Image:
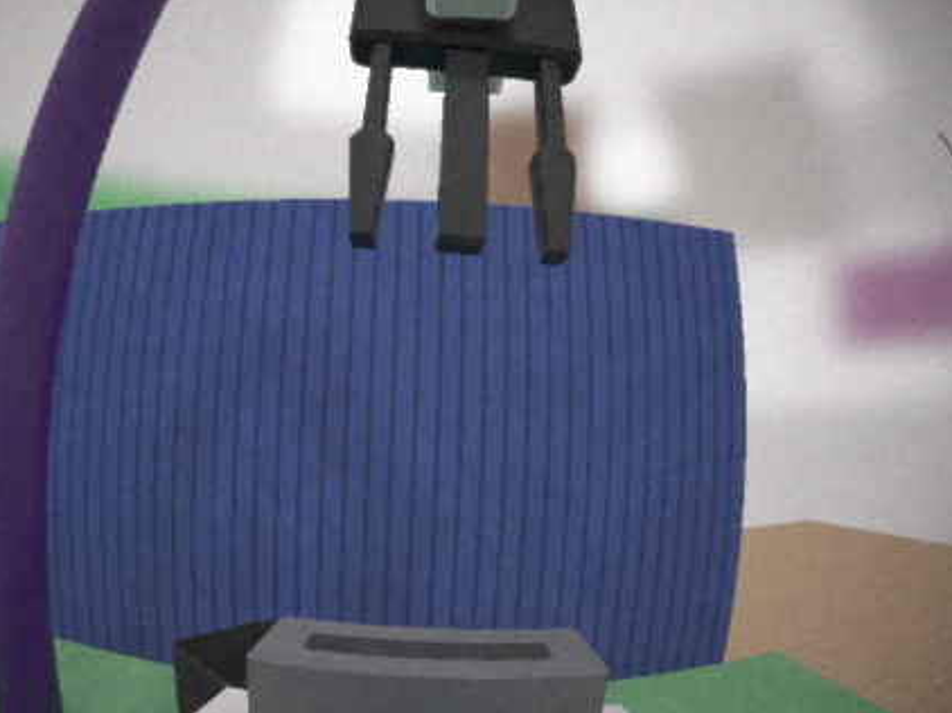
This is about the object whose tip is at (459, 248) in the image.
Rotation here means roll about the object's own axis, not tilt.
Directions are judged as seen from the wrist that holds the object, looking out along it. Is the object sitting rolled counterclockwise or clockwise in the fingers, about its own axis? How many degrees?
counterclockwise, 3°
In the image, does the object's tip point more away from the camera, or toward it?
toward
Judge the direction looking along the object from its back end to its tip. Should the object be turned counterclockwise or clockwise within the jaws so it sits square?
clockwise
